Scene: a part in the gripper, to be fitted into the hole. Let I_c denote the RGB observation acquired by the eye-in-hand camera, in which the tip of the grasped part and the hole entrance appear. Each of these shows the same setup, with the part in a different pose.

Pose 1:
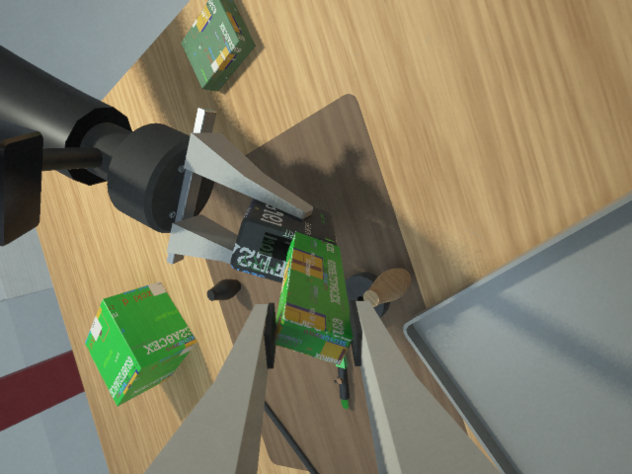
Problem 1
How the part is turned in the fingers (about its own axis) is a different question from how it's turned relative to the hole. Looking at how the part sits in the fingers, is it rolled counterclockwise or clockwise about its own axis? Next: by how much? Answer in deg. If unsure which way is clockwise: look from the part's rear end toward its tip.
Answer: 22° clockwise
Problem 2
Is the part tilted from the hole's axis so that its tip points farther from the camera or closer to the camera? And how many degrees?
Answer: 2° farther
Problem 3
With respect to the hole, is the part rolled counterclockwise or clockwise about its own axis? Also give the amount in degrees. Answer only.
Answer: 2° clockwise
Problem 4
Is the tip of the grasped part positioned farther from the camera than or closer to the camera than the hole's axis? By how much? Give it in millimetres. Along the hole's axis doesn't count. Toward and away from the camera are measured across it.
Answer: 1.8 mm closer
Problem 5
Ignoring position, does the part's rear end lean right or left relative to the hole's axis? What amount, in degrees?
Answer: 1° left
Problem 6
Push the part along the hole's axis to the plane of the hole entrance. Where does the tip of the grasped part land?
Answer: (313, 248)
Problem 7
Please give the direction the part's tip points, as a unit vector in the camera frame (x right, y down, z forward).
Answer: [0.02, -0.36, 0.93]

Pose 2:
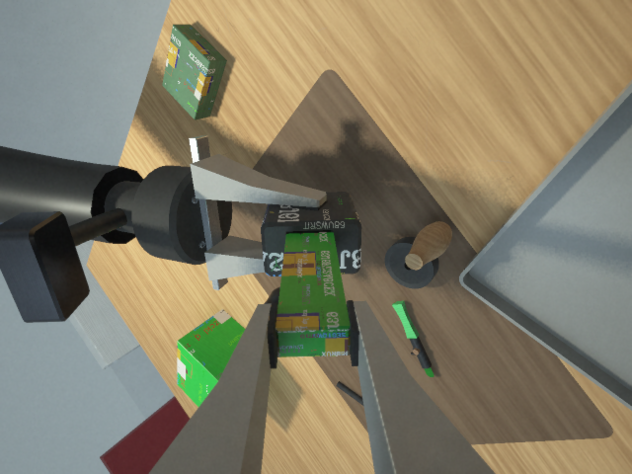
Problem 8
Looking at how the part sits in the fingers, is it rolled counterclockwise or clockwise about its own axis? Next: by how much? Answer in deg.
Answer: 0°
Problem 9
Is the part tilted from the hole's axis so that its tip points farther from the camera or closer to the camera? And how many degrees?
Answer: 0°
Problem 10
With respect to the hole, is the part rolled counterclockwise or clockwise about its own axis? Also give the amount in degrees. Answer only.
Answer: 0°
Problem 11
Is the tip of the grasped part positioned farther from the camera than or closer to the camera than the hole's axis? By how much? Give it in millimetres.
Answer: 0.0 mm
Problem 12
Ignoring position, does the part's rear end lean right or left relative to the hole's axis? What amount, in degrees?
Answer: 0°
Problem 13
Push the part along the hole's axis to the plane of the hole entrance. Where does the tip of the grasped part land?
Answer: (310, 242)
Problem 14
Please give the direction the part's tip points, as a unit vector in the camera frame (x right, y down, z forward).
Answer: [0.00, -0.41, 0.91]

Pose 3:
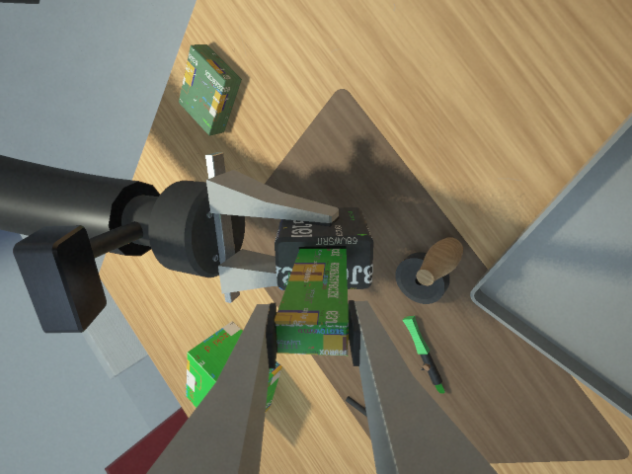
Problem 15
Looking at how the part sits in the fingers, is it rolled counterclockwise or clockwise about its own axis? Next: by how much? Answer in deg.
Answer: 0°
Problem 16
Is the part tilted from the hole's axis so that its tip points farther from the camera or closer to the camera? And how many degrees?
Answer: 6° farther
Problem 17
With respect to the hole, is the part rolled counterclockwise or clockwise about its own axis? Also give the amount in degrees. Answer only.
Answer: 0°
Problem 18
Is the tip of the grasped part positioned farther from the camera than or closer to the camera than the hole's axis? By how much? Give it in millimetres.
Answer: 0.1 mm farther
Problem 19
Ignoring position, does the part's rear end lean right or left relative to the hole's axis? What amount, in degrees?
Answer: 4° left
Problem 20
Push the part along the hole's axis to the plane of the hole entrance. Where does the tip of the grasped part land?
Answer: (323, 257)
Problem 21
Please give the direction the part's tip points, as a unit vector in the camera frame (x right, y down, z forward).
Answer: [0.09, -0.28, 0.96]

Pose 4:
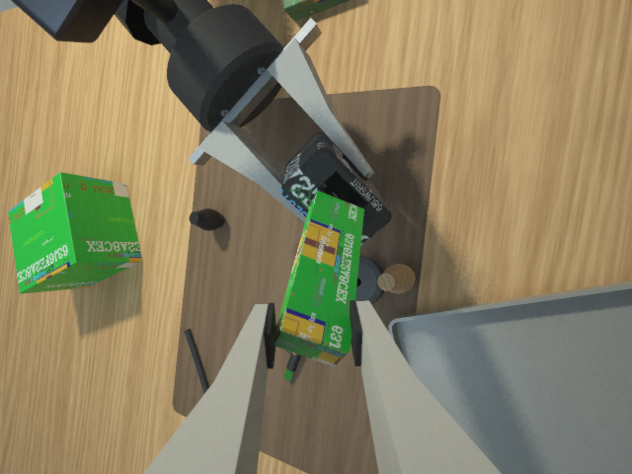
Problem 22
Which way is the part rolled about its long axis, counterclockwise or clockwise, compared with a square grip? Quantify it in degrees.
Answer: 21° clockwise
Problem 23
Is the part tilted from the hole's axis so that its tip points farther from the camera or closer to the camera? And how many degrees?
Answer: 15° closer
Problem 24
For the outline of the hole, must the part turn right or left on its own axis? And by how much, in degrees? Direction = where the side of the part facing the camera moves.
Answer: 24° right
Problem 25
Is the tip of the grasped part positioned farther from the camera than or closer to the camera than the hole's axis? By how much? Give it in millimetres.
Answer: 2.6 mm farther
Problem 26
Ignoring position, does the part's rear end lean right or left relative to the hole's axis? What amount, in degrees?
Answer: 15° left
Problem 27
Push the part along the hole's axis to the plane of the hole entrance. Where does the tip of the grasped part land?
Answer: (335, 204)
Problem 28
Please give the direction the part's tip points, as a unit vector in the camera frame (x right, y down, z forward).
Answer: [0.18, -0.67, 0.72]

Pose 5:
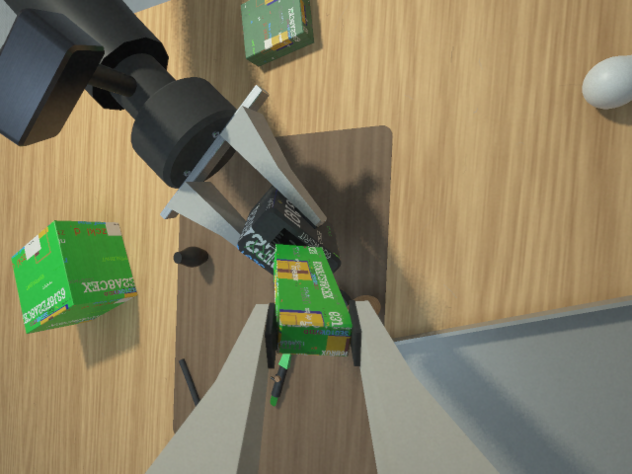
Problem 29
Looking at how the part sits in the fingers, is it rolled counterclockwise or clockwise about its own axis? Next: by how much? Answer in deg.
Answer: 9° clockwise
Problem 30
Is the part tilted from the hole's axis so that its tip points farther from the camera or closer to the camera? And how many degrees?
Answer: 7° farther
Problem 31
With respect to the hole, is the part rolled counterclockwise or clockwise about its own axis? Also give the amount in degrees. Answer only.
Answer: 34° counterclockwise
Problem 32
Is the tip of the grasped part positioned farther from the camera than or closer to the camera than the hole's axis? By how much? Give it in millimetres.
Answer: 0.2 mm farther
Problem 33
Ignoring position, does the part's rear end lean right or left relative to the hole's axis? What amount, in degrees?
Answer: 5° right
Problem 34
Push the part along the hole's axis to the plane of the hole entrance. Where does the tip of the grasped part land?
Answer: (297, 250)
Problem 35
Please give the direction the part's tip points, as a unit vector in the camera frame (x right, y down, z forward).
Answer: [-0.10, -0.30, 0.95]

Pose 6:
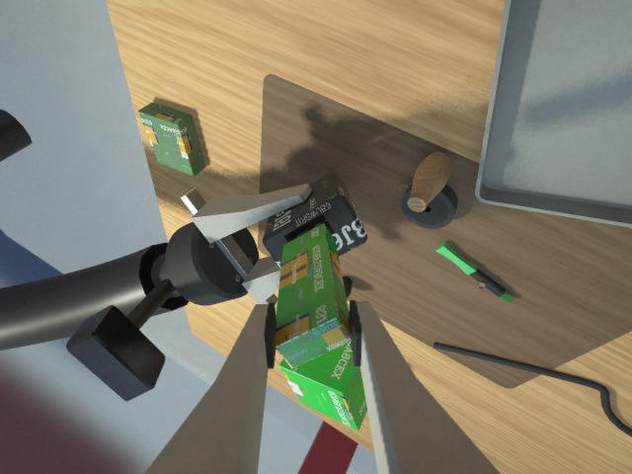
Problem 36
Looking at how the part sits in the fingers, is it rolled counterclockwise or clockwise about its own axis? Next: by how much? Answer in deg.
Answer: 29° counterclockwise
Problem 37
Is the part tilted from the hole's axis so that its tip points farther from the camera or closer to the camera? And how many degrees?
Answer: 0°
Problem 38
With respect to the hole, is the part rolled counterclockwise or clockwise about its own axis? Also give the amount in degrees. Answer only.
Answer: 0°
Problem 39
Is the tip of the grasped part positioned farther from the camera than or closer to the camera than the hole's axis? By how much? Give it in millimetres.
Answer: 0.1 mm closer
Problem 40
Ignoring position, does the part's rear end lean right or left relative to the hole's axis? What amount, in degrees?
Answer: 0°
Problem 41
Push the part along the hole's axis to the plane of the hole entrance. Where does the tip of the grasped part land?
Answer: (309, 234)
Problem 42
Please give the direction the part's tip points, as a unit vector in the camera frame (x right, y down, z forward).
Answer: [-0.01, -0.41, 0.91]

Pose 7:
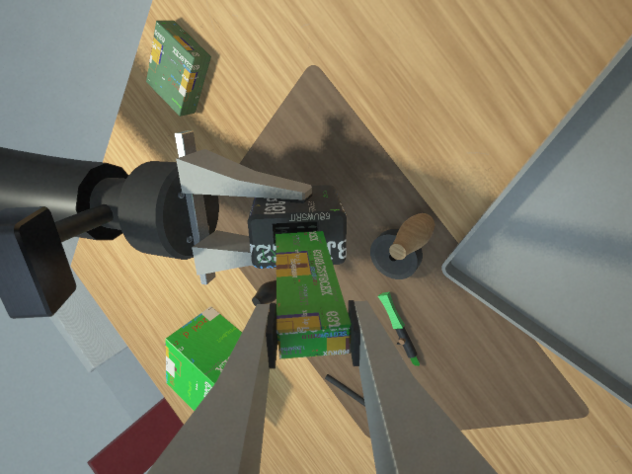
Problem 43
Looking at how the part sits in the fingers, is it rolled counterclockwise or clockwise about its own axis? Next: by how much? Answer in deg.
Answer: 0°
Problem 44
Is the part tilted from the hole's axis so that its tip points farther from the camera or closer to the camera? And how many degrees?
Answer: 0°
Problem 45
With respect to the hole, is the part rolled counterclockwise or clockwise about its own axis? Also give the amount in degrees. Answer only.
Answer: 0°
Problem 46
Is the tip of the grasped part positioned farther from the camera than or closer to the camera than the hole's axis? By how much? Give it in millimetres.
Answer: 2.4 mm farther
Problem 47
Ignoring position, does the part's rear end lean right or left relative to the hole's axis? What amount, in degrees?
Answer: 2° right
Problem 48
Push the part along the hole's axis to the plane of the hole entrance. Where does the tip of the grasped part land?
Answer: (299, 237)
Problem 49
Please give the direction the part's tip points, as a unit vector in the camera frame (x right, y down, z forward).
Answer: [-0.08, -0.41, 0.91]

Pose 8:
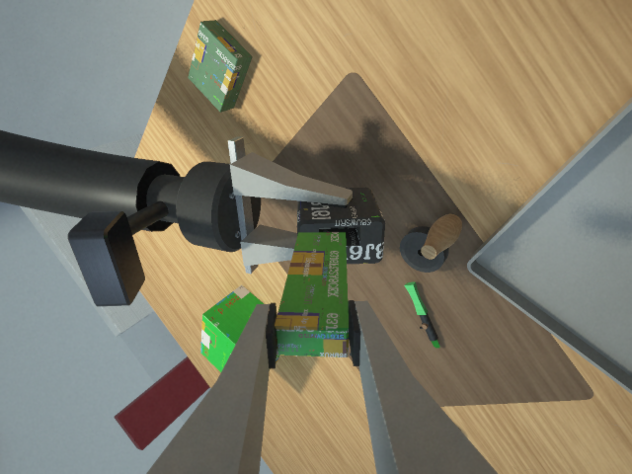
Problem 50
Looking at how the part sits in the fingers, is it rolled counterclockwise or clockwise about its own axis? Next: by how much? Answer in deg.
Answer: 0°
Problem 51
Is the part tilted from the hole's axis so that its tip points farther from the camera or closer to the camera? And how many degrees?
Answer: 5° farther
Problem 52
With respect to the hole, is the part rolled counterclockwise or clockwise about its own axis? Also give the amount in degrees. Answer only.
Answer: 0°
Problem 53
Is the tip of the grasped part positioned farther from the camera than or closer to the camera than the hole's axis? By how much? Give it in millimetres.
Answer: 14.9 mm closer
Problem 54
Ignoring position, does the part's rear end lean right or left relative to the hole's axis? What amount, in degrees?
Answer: 4° left
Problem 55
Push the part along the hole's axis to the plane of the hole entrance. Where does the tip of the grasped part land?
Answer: (320, 219)
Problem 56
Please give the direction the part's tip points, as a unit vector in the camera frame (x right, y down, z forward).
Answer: [0.08, -0.41, 0.91]
